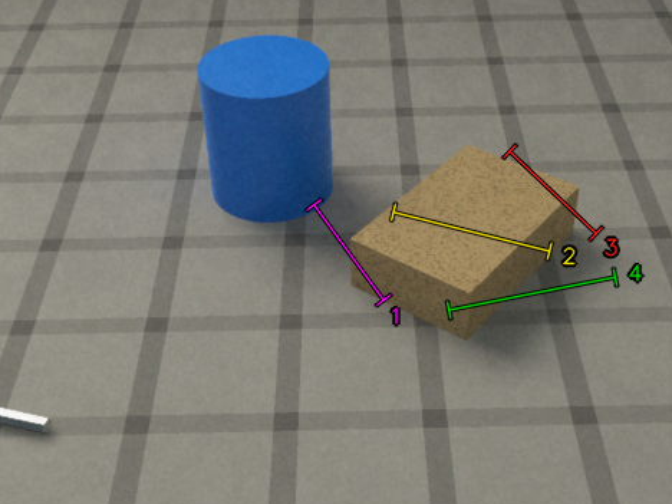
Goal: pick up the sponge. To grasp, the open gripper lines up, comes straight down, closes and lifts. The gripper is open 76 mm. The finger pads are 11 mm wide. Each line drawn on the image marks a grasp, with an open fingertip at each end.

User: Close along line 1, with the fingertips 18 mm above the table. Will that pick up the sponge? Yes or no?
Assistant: No
